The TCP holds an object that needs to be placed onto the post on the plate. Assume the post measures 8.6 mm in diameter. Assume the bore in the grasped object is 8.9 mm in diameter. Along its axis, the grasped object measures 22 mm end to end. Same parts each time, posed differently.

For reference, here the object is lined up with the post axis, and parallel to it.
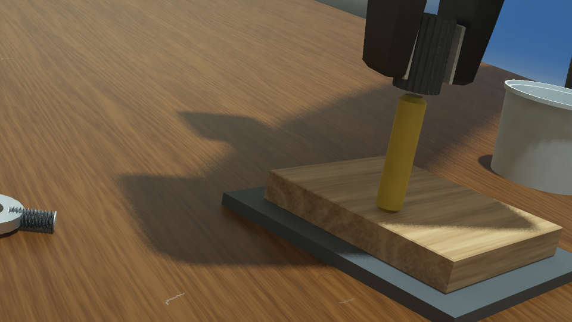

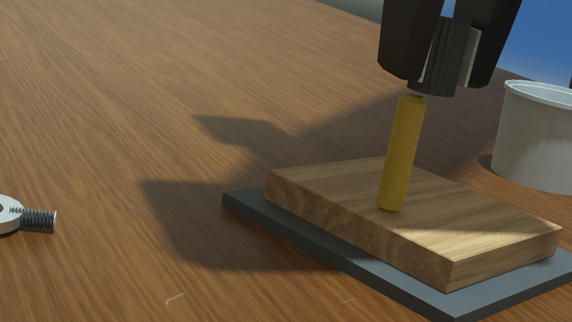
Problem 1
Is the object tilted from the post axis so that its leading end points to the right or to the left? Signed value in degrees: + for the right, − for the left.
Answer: +1
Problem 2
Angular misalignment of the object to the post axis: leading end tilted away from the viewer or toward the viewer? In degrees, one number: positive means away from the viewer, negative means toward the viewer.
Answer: -1
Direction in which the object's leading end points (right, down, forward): [-0.17, 0.95, 0.27]
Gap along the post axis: 2 mm

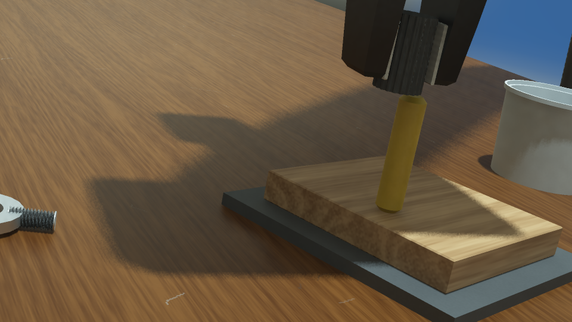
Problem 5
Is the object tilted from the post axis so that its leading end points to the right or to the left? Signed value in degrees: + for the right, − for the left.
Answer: 0
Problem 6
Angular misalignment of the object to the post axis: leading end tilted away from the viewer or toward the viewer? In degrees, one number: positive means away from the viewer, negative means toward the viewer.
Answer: 0
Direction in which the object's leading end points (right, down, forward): [-0.18, 0.94, 0.28]
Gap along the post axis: 2 mm

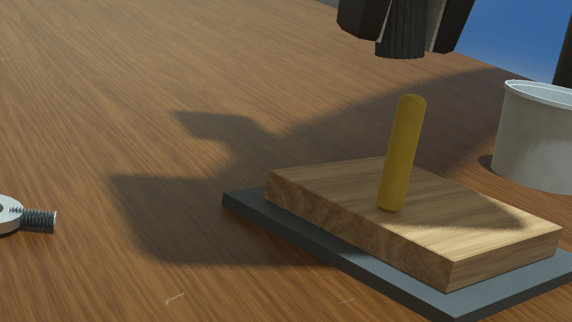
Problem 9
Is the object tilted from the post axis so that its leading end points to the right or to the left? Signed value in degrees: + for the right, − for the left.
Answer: +10
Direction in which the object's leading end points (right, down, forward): [-0.01, 0.96, 0.28]
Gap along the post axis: 11 mm

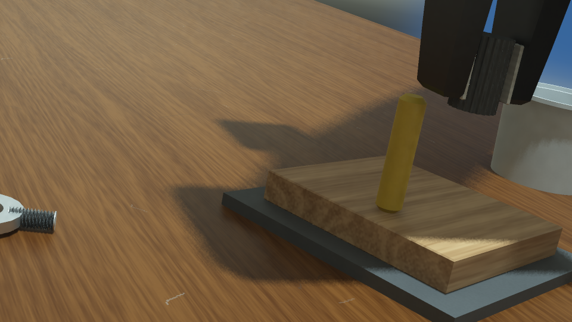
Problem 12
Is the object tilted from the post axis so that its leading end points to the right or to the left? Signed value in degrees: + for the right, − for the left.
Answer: -1
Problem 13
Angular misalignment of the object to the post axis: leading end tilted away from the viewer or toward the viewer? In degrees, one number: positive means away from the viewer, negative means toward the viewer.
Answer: 0
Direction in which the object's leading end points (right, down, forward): [-0.19, 0.94, 0.28]
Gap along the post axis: 0 mm

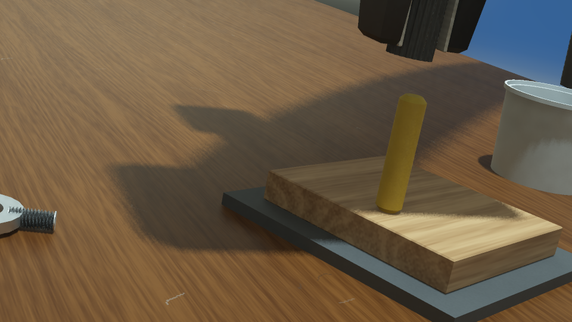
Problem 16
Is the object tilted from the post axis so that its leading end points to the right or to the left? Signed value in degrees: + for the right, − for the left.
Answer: -1
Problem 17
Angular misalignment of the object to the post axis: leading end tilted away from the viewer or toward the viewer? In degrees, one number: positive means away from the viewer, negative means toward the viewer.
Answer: -3
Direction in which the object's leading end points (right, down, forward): [-0.21, 0.95, 0.24]
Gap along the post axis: 11 mm

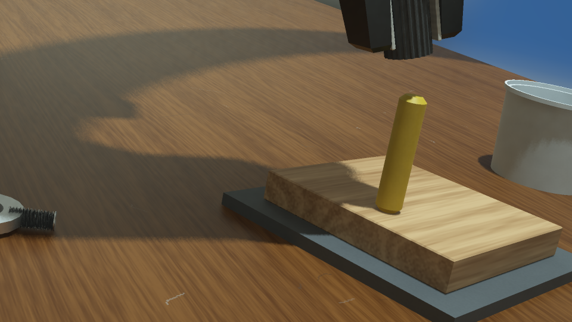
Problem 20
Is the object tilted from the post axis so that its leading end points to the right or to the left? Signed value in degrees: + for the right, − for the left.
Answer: +17
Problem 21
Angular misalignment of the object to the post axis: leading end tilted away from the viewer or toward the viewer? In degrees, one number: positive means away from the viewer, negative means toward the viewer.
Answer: +4
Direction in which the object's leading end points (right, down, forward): [0.13, 0.95, 0.30]
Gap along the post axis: 12 mm
